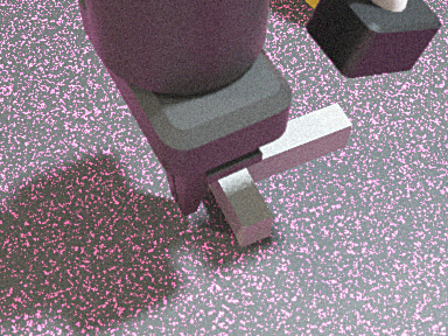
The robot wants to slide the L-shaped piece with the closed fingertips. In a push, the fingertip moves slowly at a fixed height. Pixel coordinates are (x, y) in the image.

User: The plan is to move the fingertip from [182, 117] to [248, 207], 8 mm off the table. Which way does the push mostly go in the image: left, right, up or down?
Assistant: down

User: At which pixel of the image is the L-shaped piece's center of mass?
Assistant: [267, 165]

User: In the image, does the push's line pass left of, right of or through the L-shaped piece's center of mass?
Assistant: Left of it

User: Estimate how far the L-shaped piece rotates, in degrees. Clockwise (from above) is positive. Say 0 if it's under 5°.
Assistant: -44
